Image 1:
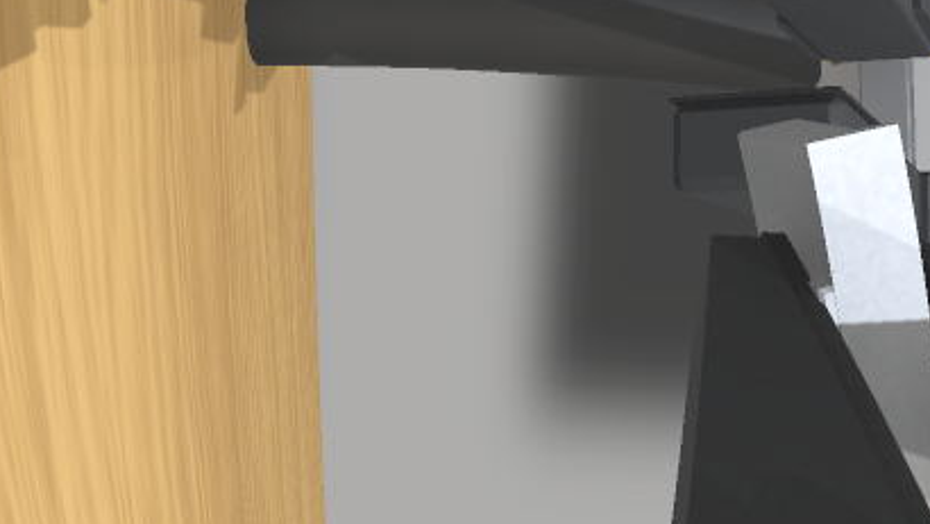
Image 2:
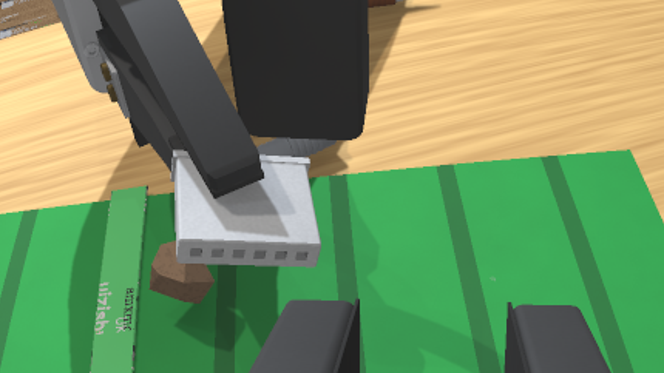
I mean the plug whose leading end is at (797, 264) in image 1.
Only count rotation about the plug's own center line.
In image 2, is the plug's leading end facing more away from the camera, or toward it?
toward

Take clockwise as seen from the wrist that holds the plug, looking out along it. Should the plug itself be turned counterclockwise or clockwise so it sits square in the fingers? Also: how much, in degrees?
16° clockwise
